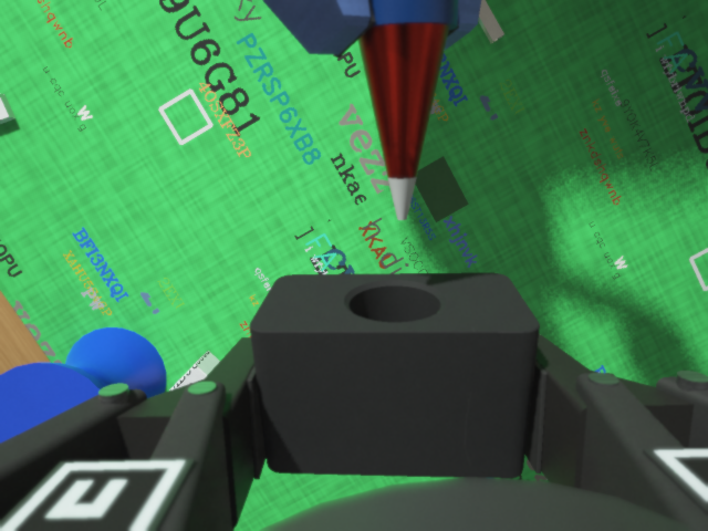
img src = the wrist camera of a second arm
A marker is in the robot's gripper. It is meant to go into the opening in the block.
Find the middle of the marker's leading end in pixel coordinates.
(402, 219)

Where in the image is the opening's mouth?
(394, 299)

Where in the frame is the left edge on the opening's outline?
(349, 298)

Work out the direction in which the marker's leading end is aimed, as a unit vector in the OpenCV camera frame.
[0.04, 0.94, 0.35]

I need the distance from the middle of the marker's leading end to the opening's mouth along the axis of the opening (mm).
16.9

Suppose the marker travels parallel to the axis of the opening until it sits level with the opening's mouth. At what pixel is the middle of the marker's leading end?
(402, 297)

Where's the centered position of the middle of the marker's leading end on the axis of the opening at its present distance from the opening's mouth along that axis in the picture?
(393, 220)
